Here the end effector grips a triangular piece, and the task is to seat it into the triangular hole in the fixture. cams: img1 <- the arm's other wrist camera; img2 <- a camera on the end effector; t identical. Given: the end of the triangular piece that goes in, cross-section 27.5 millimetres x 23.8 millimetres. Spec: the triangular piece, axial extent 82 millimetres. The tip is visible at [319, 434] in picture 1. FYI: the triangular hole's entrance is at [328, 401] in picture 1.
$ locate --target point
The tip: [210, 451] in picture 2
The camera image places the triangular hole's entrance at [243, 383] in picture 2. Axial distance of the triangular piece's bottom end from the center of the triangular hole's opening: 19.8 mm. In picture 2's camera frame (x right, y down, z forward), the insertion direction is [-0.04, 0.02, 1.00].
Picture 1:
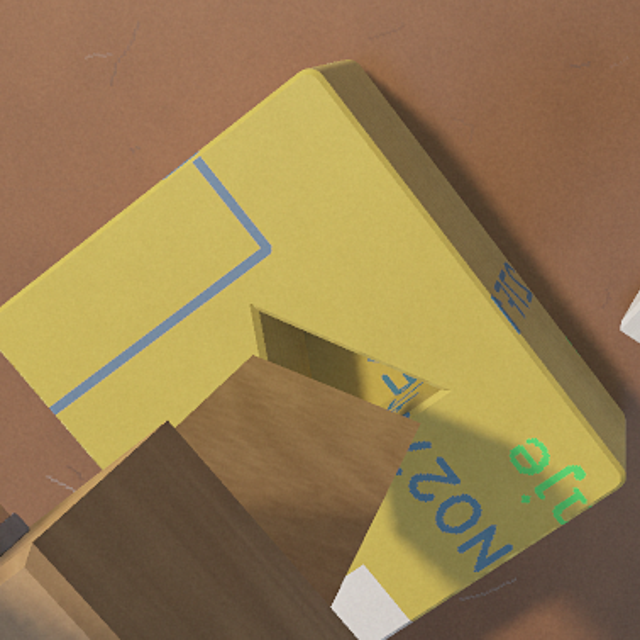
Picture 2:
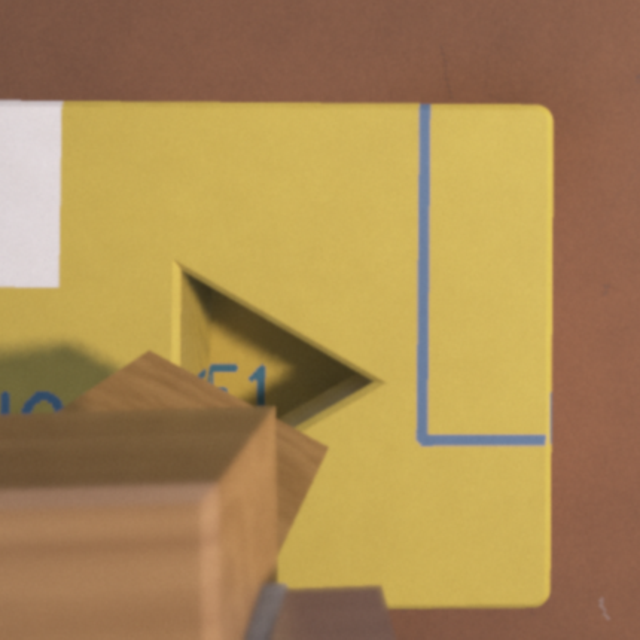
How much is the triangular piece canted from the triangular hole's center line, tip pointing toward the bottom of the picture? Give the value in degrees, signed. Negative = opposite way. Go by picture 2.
0

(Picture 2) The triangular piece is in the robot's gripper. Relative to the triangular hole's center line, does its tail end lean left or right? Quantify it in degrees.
right, 1°

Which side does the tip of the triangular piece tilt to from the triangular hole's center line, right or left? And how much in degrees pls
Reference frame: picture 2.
left, 1°

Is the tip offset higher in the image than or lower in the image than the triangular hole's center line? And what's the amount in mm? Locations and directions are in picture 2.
lower, 5 mm

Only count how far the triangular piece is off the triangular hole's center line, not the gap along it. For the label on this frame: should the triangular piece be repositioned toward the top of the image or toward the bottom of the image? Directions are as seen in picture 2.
Top

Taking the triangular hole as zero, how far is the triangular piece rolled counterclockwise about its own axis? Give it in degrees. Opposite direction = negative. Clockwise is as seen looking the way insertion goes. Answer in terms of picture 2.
2
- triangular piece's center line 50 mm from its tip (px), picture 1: [187, 620]
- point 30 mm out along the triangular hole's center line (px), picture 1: [272, 479]
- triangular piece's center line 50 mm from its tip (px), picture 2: [91, 593]
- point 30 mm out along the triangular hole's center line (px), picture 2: [194, 432]
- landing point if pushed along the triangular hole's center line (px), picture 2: [240, 416]
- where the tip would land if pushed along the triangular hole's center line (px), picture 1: [352, 387]

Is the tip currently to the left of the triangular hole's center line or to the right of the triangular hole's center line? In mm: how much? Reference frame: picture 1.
right, 4 mm

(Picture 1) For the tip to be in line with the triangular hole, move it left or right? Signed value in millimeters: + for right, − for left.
-4
